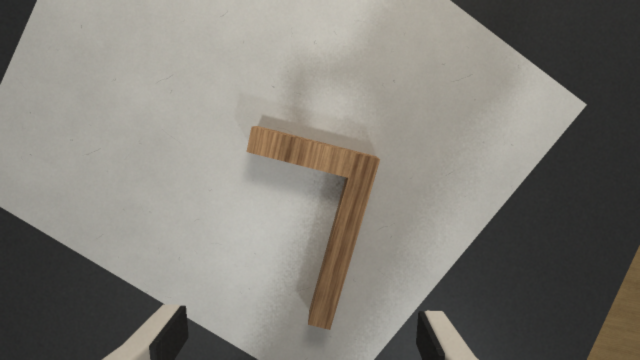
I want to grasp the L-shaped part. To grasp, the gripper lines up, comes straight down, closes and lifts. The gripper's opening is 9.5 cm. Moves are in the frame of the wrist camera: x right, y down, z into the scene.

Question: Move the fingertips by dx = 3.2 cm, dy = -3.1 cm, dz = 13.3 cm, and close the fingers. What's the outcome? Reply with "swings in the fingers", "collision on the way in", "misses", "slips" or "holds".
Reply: holds

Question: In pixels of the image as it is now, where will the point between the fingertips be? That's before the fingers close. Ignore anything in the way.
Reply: [348, 214]
